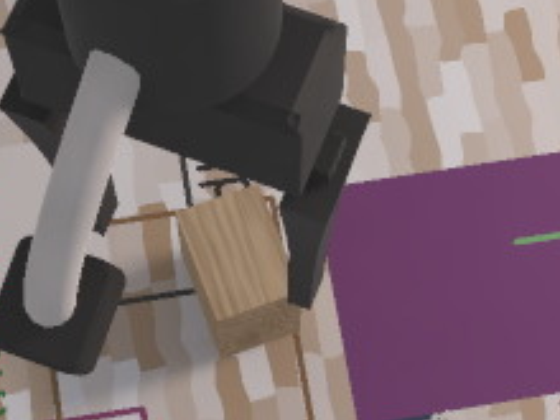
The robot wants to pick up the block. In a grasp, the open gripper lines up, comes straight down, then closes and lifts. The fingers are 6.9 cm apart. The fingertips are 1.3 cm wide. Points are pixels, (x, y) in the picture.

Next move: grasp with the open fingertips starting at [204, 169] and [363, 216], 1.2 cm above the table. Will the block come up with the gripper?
No
